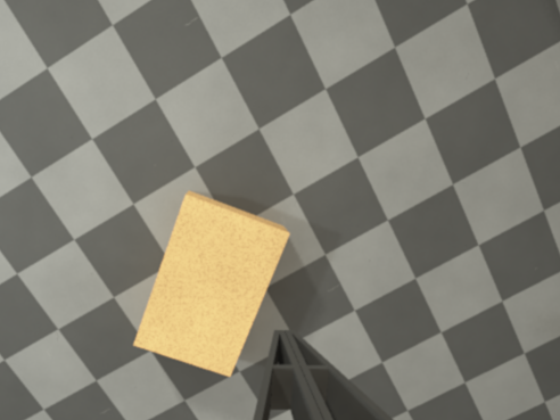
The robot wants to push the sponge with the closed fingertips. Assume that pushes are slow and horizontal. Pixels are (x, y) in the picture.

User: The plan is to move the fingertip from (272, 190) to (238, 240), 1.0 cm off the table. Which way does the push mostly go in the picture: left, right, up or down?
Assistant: down

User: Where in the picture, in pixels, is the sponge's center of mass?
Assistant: (209, 284)

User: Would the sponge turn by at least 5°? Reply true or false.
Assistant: false
